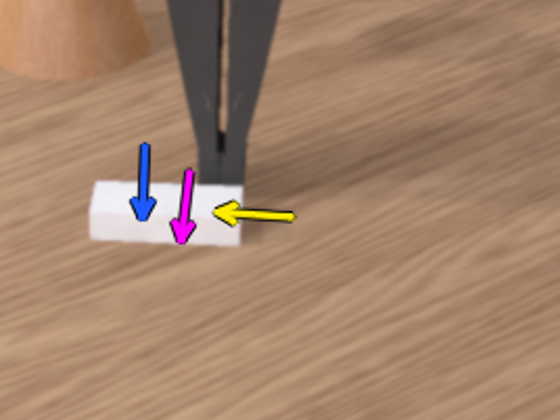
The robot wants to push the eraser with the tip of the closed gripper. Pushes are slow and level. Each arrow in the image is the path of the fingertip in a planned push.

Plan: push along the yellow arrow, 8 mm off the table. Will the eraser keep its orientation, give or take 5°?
Yes.
